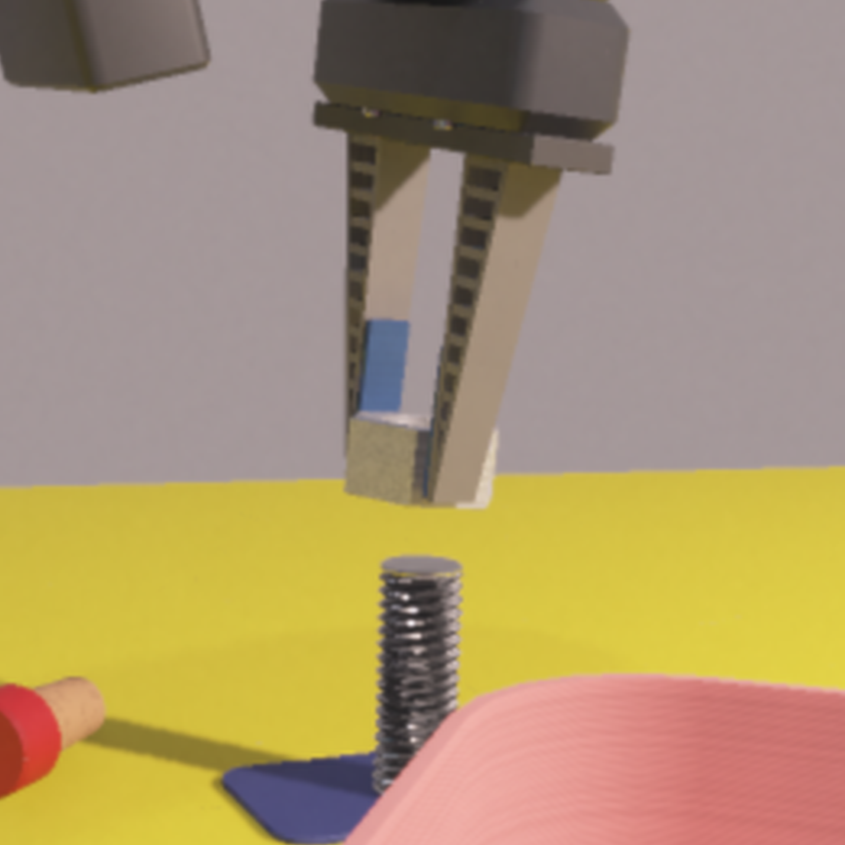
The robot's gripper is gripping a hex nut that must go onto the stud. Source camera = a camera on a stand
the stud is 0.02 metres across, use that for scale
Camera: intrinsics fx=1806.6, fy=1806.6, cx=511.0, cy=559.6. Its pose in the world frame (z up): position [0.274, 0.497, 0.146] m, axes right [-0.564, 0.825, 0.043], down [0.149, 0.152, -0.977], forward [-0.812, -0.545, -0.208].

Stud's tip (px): [421, 563]
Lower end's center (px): [418, 496]
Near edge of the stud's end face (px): [421, 572]
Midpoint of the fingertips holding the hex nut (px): [407, 480]
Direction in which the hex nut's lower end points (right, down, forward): [-0.10, 0.98, 0.17]
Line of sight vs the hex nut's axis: 81.9°
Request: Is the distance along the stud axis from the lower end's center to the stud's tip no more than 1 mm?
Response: No
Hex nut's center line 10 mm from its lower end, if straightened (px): [420, 453]
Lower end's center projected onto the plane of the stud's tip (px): [416, 563]
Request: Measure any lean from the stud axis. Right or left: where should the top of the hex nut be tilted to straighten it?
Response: left
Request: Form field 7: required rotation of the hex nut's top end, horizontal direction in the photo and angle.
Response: Left, 3.7°
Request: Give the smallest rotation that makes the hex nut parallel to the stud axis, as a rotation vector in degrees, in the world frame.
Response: [2, 4, 0]
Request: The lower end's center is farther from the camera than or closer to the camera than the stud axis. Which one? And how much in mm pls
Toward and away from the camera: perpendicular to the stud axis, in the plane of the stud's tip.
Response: Can't tell exactly from this view: probably between 6.0 mm closer and 9.0 mm farther. I'd look again from closer, or from another side.
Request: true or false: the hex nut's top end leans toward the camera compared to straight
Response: false
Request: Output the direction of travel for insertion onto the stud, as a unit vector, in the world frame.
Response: [0.00, 0.00, -1.00]
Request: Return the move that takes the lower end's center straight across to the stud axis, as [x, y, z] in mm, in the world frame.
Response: [-0.5, 1.1, 0.0]
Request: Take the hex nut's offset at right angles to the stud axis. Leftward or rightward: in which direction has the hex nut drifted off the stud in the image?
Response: Leftward
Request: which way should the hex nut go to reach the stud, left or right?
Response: right
